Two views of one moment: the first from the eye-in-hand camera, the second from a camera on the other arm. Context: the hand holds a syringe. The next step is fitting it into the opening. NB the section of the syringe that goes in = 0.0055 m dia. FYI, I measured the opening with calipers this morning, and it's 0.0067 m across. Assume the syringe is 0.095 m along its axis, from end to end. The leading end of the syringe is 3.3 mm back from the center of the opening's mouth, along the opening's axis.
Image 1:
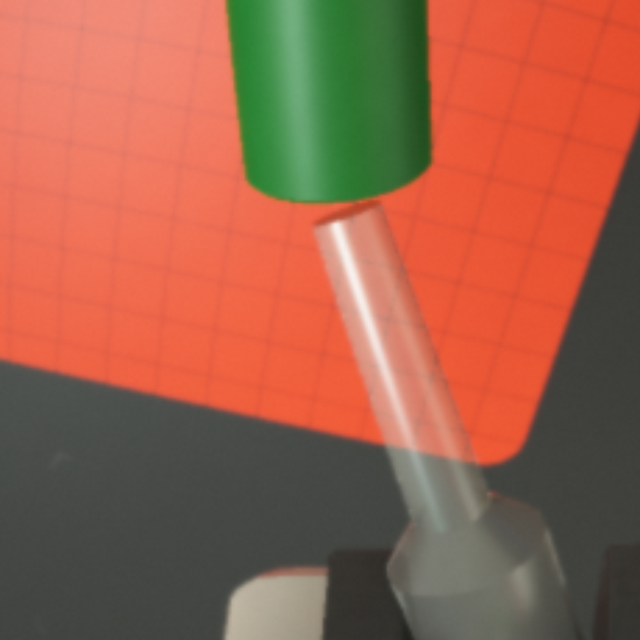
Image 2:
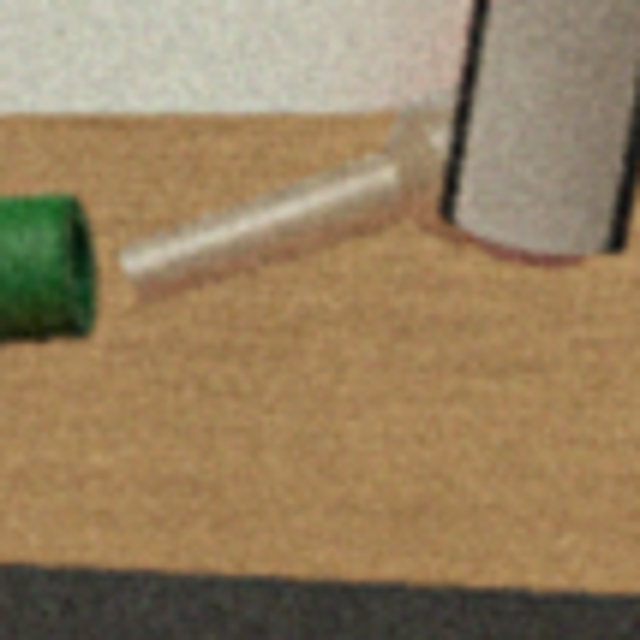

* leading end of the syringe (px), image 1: (346, 212)
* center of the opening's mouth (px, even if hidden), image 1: (338, 169)
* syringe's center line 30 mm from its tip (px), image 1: (491, 615)
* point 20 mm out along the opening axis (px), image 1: (366, 448)
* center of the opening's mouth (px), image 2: (81, 265)
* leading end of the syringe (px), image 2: (127, 278)
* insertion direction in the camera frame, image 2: [-1.00, 0.06, 0.06]
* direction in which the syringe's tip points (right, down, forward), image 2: [-0.93, 0.34, -0.11]
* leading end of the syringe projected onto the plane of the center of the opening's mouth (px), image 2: (84, 281)
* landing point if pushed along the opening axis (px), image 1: (342, 162)

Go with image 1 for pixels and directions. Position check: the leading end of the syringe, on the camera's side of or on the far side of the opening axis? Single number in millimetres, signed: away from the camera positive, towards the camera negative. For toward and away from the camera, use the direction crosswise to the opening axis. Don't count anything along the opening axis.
1

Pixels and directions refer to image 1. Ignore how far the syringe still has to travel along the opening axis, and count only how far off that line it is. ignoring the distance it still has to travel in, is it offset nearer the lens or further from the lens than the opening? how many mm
further from the lens, 1 mm

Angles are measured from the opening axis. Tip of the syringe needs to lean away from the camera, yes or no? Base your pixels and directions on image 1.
No

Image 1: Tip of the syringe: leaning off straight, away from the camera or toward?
Away

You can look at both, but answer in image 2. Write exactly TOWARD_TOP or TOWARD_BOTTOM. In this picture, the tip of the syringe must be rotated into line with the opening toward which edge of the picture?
TOWARD_TOP

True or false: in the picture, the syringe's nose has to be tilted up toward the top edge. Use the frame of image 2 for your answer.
True

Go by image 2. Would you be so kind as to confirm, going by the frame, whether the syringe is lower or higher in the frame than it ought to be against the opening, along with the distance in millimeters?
Lower, 1 mm

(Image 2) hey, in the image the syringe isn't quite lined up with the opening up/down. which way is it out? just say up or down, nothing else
down

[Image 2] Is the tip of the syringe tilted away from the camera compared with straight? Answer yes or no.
no
